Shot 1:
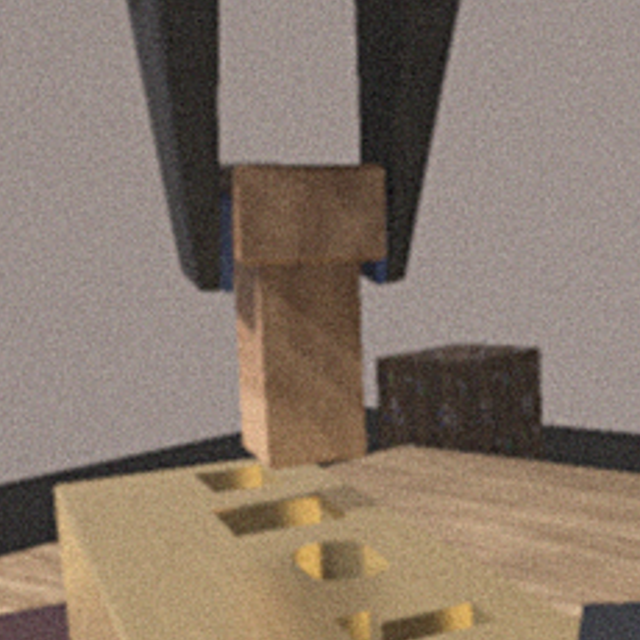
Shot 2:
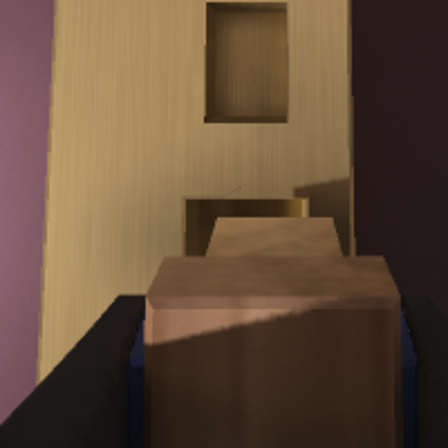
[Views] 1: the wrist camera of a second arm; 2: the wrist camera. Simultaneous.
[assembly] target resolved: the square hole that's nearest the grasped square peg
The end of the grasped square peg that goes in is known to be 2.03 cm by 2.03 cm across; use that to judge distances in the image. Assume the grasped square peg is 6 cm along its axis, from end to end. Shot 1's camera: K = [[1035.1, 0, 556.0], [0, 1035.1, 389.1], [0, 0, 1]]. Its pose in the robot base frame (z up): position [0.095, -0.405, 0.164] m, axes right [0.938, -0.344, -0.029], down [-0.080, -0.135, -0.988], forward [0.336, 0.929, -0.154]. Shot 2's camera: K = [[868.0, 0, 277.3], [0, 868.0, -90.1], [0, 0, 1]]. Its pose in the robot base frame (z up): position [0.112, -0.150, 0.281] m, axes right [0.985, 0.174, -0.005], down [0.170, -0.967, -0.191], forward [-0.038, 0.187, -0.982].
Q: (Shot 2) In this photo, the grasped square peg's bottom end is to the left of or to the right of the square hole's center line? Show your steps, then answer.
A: Leading end at [274, 275], square hole at [245, 263]
Gap along the axis ≈ 12.1 mm
Pushed straight in, it lands at [275, 261]
Its miss has a component of 30.2 px to the right
Scale that way ≈ 5.25 px/mm
Offset = 30.2 / 5.25 = 5.8 mm
So: right
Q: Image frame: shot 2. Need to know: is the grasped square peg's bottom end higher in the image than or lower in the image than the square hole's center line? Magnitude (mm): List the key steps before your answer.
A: Leading end at [274, 275], square hole at [245, 263]
Gap along the axis ≈ 12.1 mm
Pushed straight in, it lands at [275, 261]
Its miss has a component of 2.5 px toward the top of the picture
Scale that way ≈ 5.56 px/mm
Offset = 2.5 / 5.56 = 0.4 mm
So: higher, 0.4 mm
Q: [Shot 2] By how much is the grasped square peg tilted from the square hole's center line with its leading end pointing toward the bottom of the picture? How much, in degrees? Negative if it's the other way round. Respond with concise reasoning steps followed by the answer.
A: Leading end at [274, 275]
50 mm back along its center line: [273, 397]
If it were straight, that would be at [271, 367]
The difference has a component of 30.0 px toward the bottom of the picture
At about 9.05 px/mm, that's 30.0 / 9.05 = 3.3 mm
Its rear end leans asin(3.3 / 50) = 4° that way, so its leading end points toward the top of the picture
So: -4
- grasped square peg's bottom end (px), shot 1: [303, 452]
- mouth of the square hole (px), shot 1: [281, 512]
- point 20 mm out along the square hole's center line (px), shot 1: [274, 419]
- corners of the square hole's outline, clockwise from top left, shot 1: [213, 509], [318, 493], [352, 516], [238, 535]
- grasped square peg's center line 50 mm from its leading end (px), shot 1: [293, 214]
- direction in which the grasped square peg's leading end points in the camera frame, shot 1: [-0.01, 0.98, 0.21]
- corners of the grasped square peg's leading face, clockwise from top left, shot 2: [222, 220], [327, 220], [328, 330], [221, 330]
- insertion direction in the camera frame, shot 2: [0.00, 0.19, 0.98]
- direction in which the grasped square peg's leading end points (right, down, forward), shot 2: [0.00, 0.13, 0.99]
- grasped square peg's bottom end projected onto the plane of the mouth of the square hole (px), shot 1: [307, 508]
